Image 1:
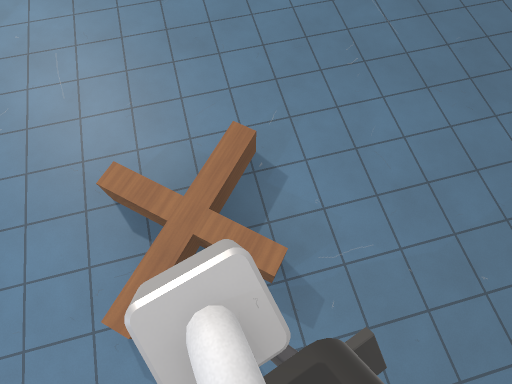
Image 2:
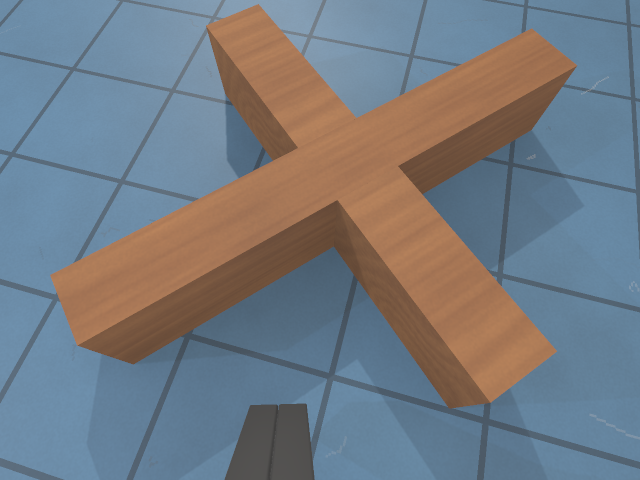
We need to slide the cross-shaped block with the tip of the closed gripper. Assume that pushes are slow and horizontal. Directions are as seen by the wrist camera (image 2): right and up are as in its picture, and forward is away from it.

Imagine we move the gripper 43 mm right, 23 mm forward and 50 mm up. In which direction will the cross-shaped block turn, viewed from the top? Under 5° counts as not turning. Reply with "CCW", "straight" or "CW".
CCW
